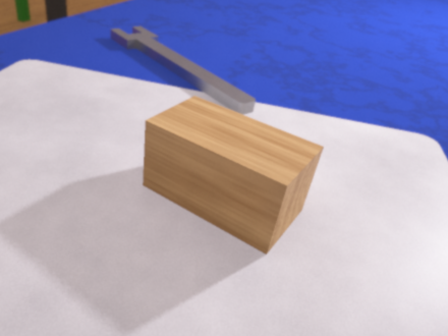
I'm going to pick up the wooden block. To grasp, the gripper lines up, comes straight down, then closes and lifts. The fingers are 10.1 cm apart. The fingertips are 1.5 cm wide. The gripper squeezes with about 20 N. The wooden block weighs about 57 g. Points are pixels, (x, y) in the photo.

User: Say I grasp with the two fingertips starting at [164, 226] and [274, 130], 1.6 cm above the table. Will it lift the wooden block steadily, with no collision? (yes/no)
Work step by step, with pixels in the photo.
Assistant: Way in: clear.
The fingers overlap it by 2.0 cm from their tips.
Width at the pads: 3.7 cm
Once gripped, the pads press on it head-on.
Weight: about 57 g
Center of mass: [226, 167], 0.1 cm horizontally from the middle of where it's gripped
The pads can hold that.
Answer: yes
